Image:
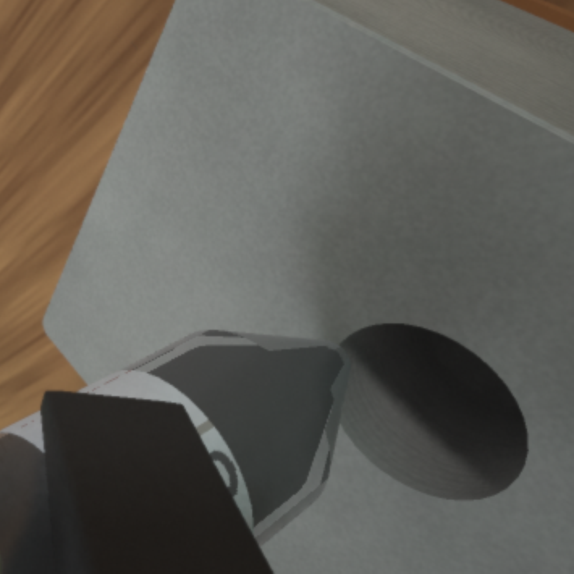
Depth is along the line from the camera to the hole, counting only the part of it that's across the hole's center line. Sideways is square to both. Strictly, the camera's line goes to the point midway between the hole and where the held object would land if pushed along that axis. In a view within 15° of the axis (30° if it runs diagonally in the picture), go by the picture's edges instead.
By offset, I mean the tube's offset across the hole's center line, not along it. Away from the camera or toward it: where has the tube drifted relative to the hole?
Away from it
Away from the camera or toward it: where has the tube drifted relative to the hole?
Away from it
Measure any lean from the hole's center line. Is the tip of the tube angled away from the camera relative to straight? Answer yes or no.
no
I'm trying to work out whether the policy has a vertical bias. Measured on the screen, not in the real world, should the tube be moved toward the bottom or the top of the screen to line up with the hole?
Bottom
